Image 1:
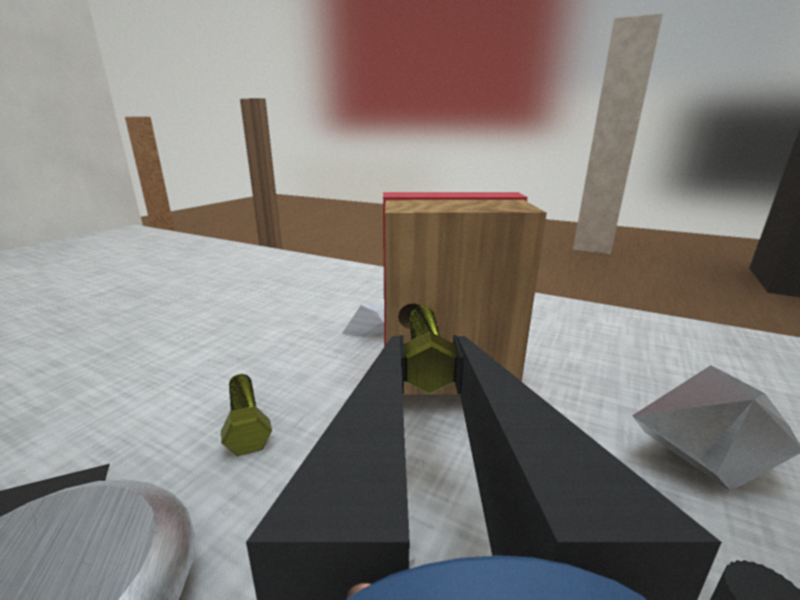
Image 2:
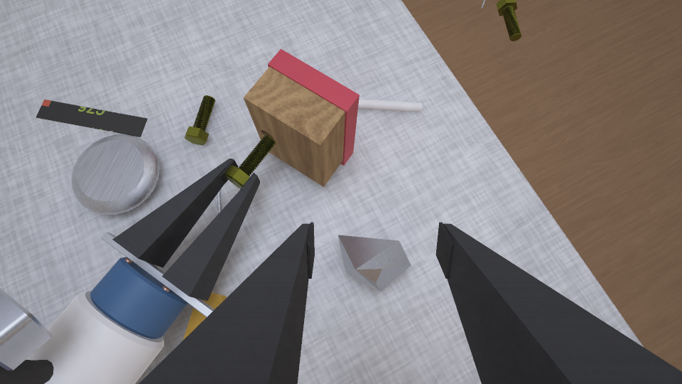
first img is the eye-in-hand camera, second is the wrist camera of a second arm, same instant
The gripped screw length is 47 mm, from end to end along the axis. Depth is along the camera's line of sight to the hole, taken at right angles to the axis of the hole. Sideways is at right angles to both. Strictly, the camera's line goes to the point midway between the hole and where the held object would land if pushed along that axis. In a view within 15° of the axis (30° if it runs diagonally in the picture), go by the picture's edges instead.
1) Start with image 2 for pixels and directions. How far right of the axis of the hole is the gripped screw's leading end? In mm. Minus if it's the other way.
3.9
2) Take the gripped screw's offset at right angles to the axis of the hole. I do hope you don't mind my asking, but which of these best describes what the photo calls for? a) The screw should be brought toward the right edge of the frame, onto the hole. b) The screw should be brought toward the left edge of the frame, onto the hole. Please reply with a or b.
b
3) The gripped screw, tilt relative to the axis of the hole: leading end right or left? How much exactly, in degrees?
1° right
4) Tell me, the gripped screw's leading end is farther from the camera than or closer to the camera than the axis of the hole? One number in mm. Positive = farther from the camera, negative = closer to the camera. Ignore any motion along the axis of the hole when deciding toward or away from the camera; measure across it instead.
-2.0
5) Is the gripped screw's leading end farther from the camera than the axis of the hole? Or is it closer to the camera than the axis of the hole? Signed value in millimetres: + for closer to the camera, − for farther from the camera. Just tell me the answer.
2.0
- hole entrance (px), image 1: [412, 316]
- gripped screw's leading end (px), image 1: [422, 317]
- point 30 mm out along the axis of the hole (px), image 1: [416, 348]
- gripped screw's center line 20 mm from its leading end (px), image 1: [425, 336]
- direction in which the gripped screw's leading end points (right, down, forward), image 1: [0.00, -0.38, 0.93]
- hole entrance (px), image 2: [267, 135]
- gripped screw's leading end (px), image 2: [270, 139]
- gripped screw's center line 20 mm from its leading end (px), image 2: [255, 157]
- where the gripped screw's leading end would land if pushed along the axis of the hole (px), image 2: [271, 138]
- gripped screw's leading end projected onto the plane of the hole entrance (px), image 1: [421, 315]
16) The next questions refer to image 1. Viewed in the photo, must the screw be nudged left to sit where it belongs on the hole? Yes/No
Yes
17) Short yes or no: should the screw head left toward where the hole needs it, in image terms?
Yes
